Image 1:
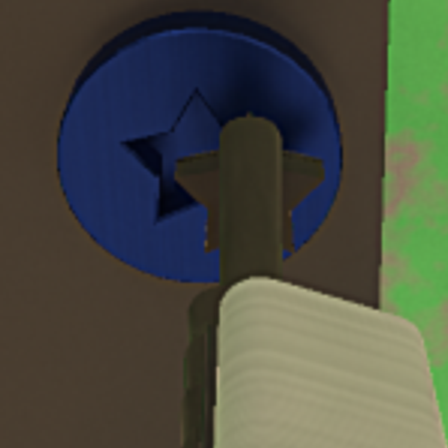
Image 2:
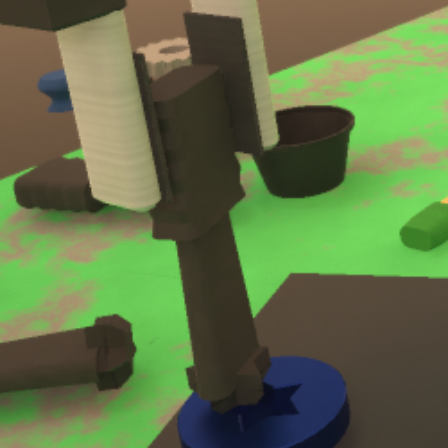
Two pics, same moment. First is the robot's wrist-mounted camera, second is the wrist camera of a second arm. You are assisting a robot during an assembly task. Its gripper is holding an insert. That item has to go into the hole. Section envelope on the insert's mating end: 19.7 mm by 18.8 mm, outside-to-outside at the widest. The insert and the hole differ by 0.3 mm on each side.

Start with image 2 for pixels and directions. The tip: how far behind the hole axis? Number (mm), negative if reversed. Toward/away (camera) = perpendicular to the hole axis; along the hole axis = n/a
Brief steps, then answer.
Image 2: tip at (235, 396), hole at (262, 402)
Image 1: tip at (249, 166), hole at (199, 164)
Let g be the gap along the axis, d the offset away from image 2's camera, and s the offset to the right in image 2
s ≈ -6.0 mm
In image 2 it looks 2.8 mm out along the axis: 0.84 g + 0.54 d + 0.01 s = 2.8
In image 1 it looks 7.0 mm across the axis (right is positive): 0.61 d - 0.79 s = 7.0
Solving: g = 1.0 mm, d = 3.7 mm
Answer: 3.7
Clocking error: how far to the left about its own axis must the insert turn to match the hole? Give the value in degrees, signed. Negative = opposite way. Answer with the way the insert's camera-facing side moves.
-2
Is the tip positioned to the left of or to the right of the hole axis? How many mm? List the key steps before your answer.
Tip at (235, 396), hole at (262, 402)
Gap along the axis ≈ 1.1 mm
Pushed straight in, it lands at (236, 400)
Its miss has a component of 26.1 px to the left
Scale that way ≈ 4.33 px/mm
Offset = 26.1 / 4.33 = 6.0 mm
Answer: 6.0 mm left
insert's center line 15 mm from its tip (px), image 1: (249, 221)
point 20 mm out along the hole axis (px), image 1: (193, 238)
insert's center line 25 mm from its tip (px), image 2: (218, 306)
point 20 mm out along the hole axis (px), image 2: (249, 330)
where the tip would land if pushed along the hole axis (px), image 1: (249, 163)
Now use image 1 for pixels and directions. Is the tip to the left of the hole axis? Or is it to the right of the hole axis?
right
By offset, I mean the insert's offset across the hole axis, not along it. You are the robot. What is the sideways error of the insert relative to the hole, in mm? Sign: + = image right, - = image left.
+7.0 mm
